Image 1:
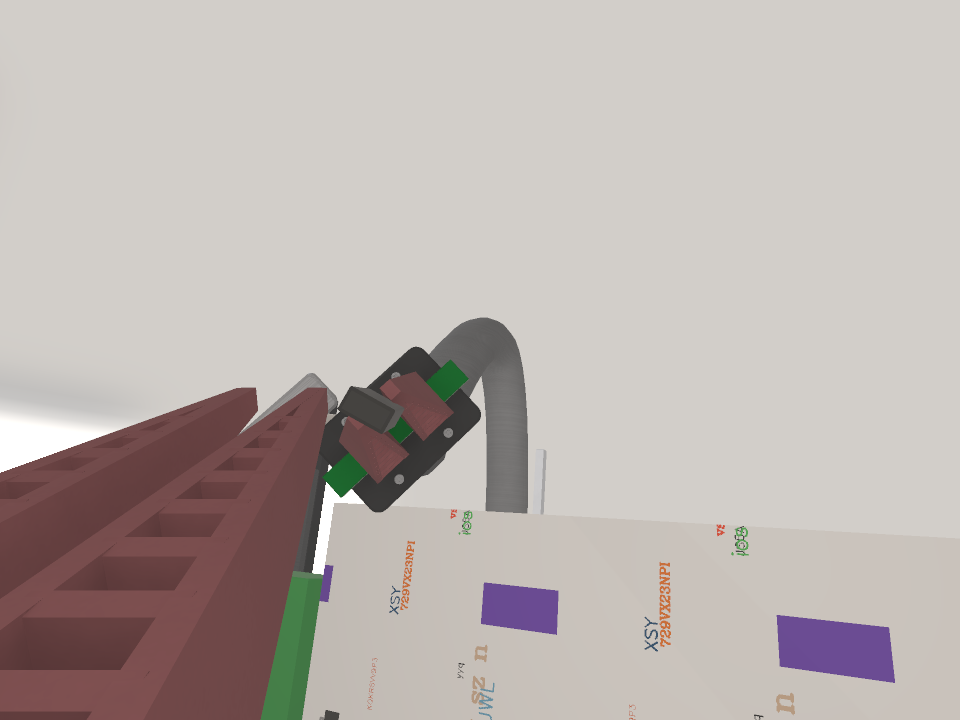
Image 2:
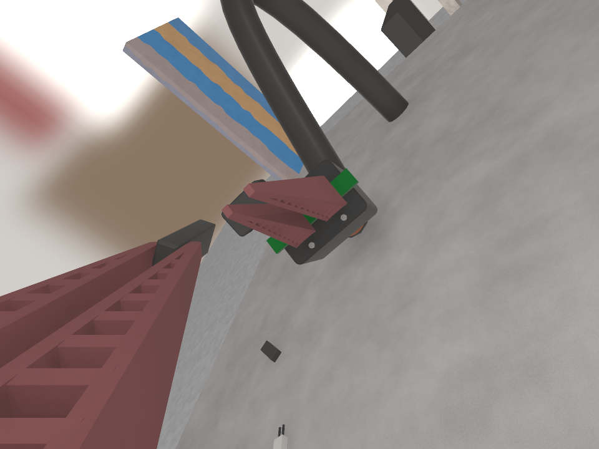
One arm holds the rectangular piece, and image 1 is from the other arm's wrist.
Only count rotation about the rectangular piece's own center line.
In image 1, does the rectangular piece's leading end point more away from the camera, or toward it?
Toward
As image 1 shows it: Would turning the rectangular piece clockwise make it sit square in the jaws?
Yes
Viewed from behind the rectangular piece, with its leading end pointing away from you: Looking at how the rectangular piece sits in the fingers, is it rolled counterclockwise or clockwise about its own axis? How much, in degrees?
Clockwise, 17.9°
